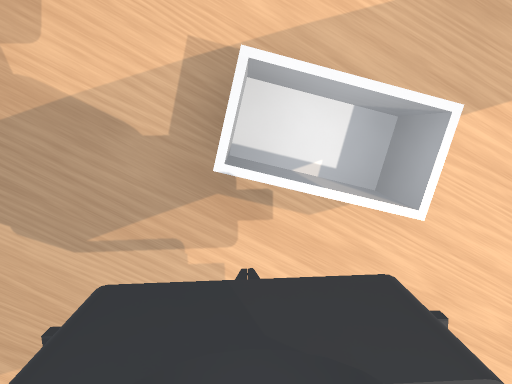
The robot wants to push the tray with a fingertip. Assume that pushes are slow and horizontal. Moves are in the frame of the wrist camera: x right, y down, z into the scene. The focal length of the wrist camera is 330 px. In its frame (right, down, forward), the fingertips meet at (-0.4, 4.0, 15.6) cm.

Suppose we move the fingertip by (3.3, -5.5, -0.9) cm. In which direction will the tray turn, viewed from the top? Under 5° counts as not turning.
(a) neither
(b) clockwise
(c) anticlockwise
a
